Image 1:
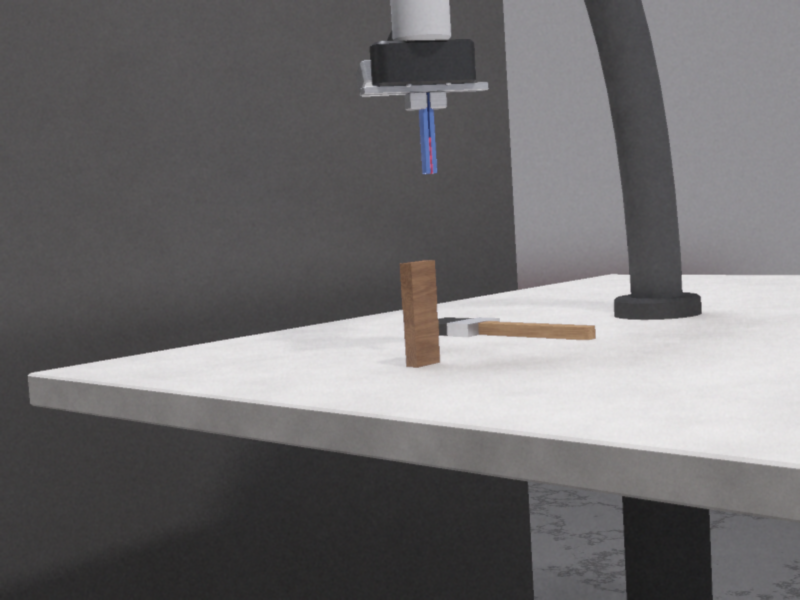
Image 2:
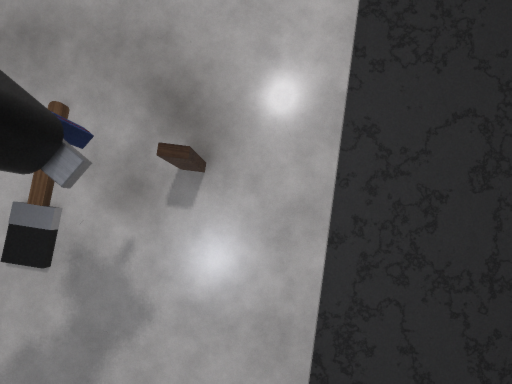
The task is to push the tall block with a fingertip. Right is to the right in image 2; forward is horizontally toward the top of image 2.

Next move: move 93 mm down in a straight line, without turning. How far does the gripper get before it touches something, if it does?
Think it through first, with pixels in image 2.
Path of the gripper's tip: (83, 138) to (140, 163)
Height above the table: 158 mm to 65 mm
Nothing is in the way.
Answer: All the way
